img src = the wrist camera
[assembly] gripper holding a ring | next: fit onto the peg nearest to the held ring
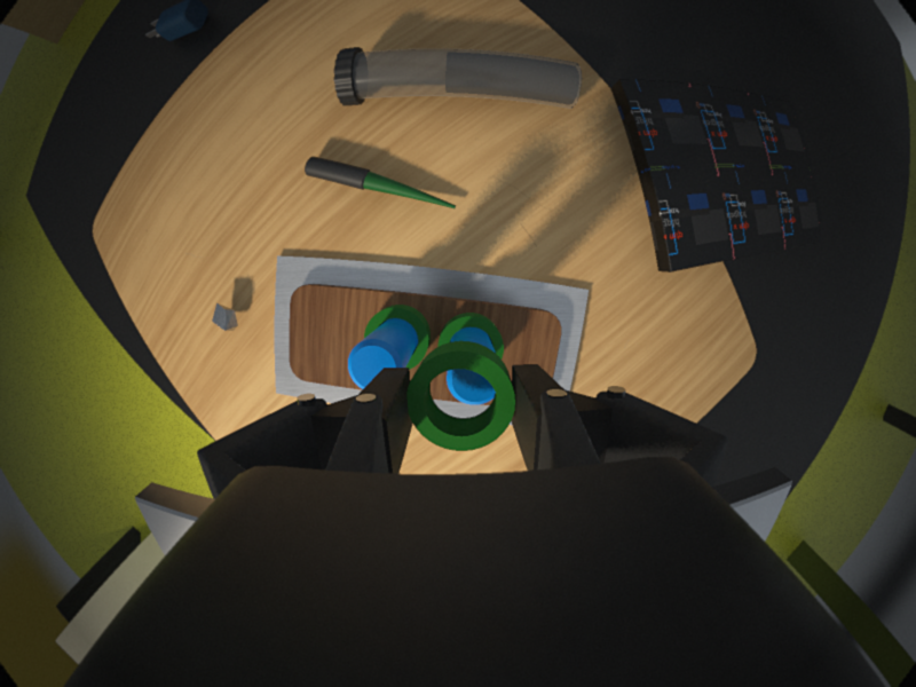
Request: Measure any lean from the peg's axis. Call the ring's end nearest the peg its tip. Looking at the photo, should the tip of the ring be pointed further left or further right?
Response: It should be pointed further left.
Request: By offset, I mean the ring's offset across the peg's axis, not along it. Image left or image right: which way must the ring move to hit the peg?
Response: Image right
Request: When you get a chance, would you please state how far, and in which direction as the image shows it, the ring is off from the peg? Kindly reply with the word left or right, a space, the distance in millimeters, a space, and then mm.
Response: left 5 mm
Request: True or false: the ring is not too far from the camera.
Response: True
